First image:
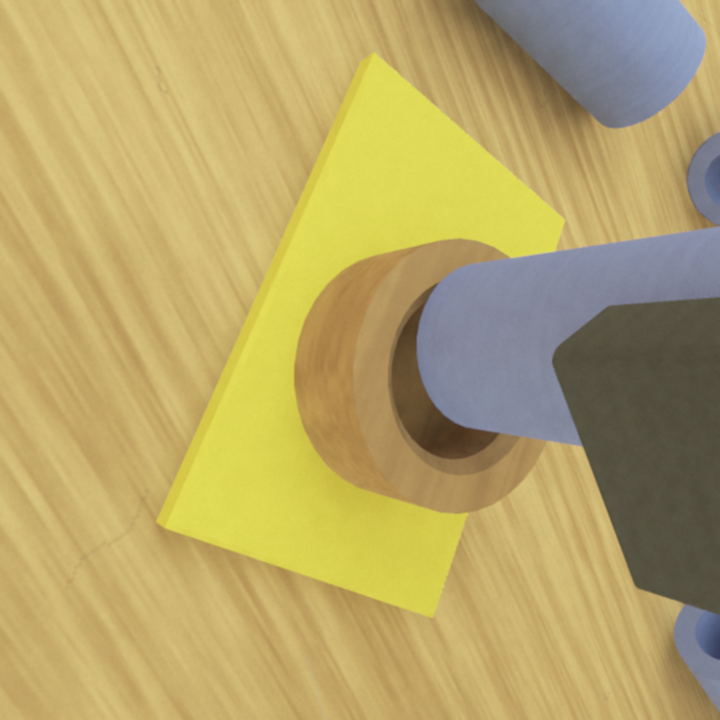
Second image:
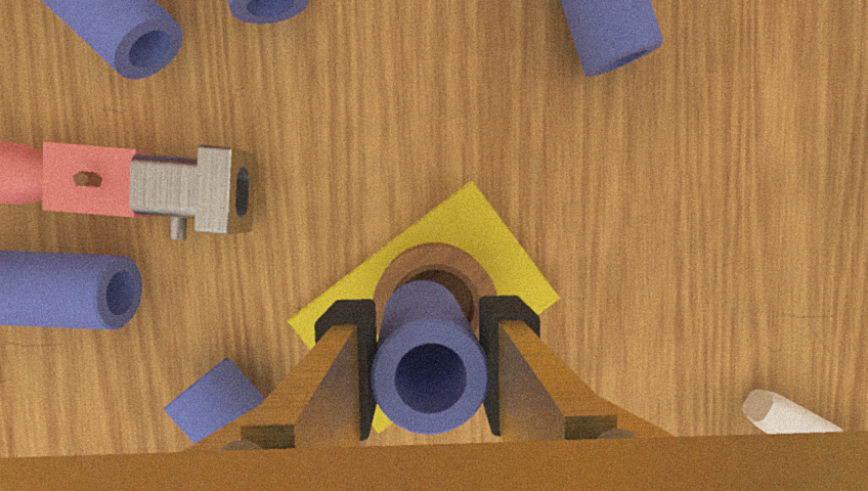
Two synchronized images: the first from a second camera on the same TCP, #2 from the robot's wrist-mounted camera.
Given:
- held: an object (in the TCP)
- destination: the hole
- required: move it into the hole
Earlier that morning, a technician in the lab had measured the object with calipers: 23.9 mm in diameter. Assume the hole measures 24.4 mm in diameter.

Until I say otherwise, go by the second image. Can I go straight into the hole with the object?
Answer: No. Swing the object's rear end 2° to the left, pivoting on its tip. Shift the object 4.1 mm to the right and 2.7 mm toward the top of the picture. Then push it straight in.
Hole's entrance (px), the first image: (468,375)
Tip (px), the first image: (483,346)
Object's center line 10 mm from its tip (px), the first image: (535,346)
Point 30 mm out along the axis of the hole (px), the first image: (664,382)
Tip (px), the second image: (422,318)
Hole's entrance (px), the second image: (435,309)
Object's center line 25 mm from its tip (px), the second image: (425,342)
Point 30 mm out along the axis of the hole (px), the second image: (438,336)
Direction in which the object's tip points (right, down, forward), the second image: [-0.06, -0.08, 0.99]
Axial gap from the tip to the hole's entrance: 0.6 mm
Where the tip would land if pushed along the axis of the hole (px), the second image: (422,318)
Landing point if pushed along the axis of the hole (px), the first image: (480,346)
